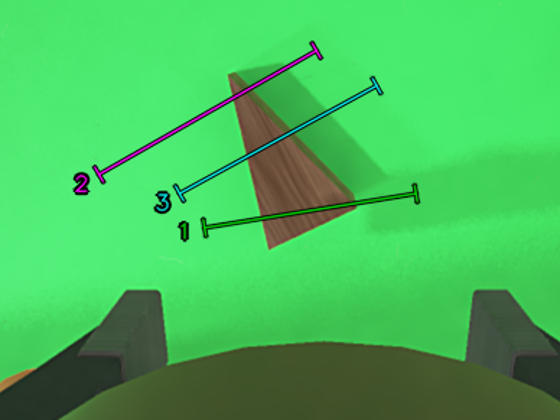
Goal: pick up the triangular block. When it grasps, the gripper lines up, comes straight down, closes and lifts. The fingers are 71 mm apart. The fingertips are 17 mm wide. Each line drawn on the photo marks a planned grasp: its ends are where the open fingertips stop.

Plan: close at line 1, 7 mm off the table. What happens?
It's held firmly, and lifts cleanly.
